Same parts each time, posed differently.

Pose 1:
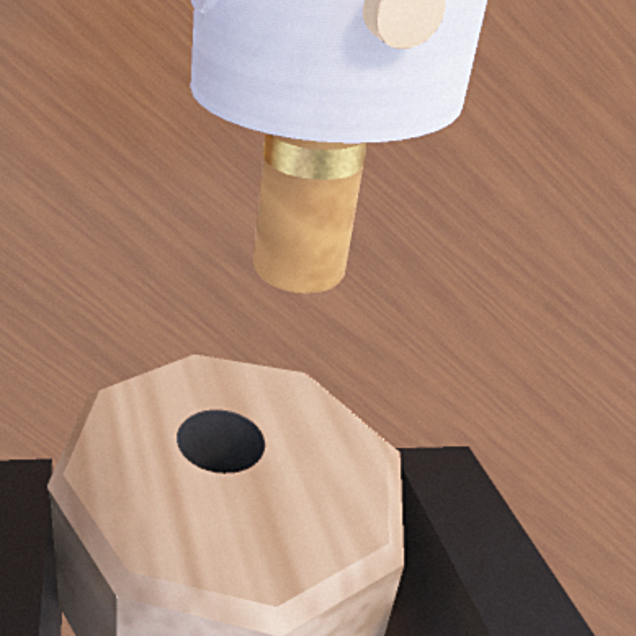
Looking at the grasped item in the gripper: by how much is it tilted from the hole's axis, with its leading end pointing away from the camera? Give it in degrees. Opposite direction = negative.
0
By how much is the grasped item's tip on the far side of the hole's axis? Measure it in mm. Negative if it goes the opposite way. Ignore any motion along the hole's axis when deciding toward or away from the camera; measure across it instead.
4.3
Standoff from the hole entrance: 20.2 mm

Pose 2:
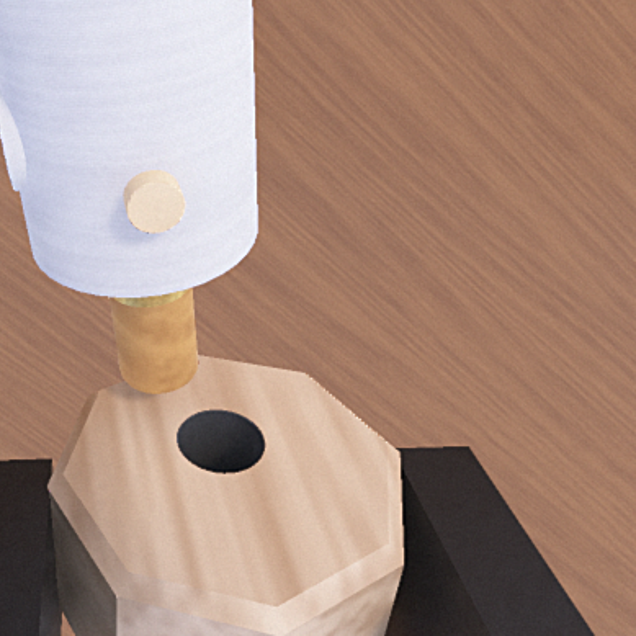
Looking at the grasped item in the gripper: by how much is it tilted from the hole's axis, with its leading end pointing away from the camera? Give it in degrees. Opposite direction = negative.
2
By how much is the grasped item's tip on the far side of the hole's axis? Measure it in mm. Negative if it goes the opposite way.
5.9
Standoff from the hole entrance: 4.5 mm

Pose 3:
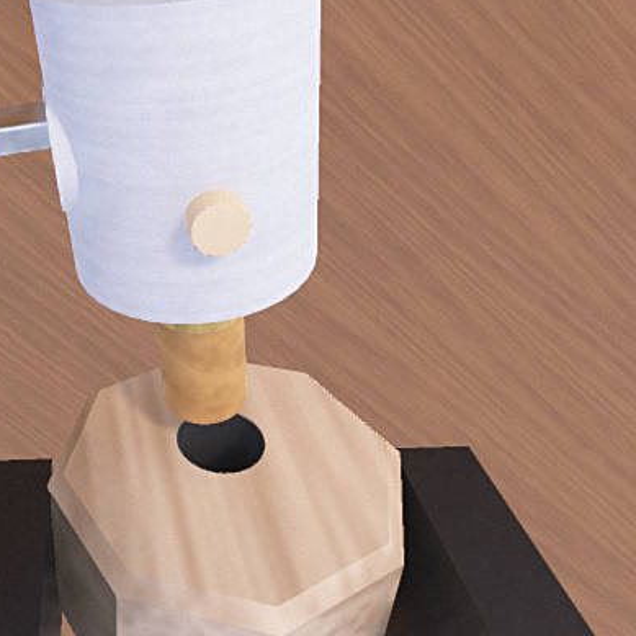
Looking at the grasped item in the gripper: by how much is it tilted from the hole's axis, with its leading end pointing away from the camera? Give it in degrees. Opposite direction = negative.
1
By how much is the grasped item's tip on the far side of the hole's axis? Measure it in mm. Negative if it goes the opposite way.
1.5
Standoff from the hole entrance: 4.8 mm

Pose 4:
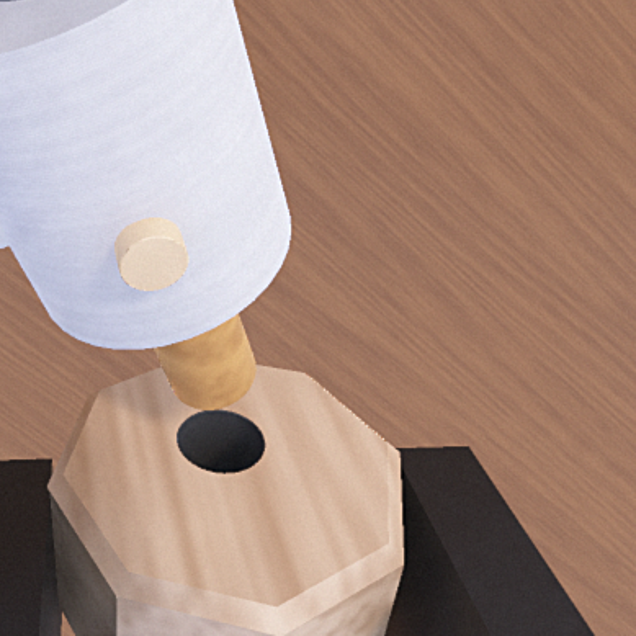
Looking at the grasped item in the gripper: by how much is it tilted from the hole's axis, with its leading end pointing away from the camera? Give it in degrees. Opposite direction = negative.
13
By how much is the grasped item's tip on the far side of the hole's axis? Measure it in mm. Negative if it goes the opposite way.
-0.7
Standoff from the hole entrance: 9.5 mm
